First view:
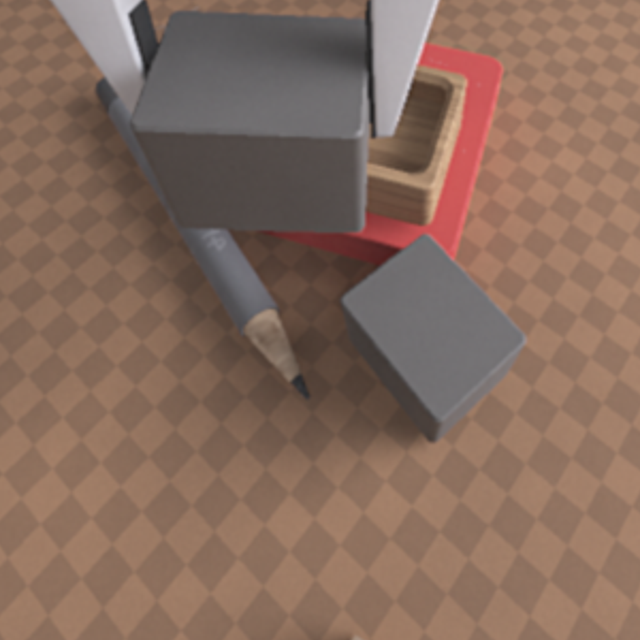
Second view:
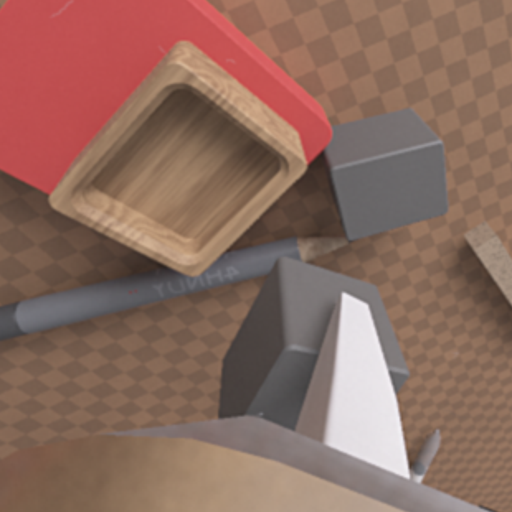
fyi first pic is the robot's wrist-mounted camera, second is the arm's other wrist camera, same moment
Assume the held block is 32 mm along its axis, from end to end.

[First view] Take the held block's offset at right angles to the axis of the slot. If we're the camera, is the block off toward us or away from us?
toward us
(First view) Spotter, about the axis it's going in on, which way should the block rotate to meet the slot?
Clockwise
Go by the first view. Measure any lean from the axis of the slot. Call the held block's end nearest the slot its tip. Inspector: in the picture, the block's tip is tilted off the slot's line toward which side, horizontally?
Left
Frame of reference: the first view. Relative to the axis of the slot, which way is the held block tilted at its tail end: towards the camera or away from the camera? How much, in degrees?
2° away
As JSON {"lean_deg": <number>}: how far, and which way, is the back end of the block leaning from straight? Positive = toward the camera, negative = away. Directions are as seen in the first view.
{"lean_deg": -2}
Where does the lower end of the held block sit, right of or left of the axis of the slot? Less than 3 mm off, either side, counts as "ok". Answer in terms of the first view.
Left
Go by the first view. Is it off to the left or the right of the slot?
left
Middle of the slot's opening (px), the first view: x=367, y=109
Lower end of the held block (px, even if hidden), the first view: x=280, y=172
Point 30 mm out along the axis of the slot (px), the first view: x=360, y=33
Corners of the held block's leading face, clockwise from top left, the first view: x=209, y=120, x=366, y=126, x=361, y=232, x=180, y=227
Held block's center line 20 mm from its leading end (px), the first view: x=268, y=112
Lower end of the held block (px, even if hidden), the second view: x=300, y=323
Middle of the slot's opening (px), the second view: x=186, y=183
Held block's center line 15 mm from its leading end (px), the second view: x=306, y=364
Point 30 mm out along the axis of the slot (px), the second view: x=173, y=250
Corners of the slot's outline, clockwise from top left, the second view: x=178, y=84, x=287, y=167, x=191, y=263, x=73, y=202
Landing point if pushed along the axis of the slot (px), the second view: x=291, y=266
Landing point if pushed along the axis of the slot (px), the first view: x=297, y=225
